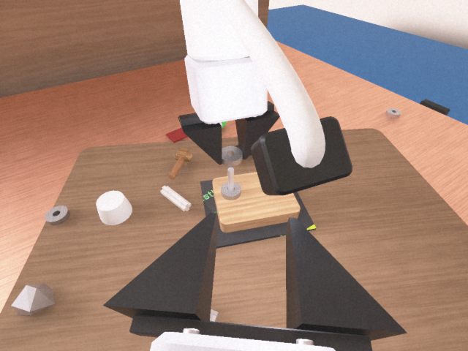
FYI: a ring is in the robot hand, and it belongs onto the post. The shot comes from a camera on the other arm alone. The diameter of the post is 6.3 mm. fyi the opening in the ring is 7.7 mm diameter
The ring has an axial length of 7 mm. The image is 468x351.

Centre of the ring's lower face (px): (230, 158)
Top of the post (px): (230, 169)
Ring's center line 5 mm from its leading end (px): (230, 155)
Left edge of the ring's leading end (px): (219, 158)
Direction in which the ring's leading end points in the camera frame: [0.00, 0.68, 0.73]
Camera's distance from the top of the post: 25.8 cm
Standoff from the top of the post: 11.8 mm
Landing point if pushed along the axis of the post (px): (230, 167)
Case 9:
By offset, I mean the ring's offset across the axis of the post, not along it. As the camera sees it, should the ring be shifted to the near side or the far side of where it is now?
the near side
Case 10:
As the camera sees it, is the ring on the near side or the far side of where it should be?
the far side
